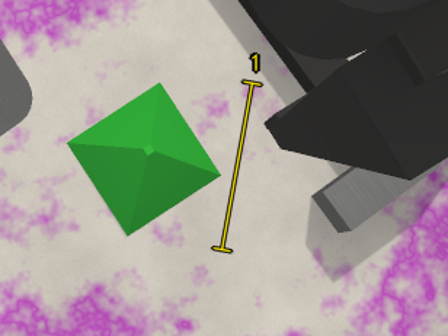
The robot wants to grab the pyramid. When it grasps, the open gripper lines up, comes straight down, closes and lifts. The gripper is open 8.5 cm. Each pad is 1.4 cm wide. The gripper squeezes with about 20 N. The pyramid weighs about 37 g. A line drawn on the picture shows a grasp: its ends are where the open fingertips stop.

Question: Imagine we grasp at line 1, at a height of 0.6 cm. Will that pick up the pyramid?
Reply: No
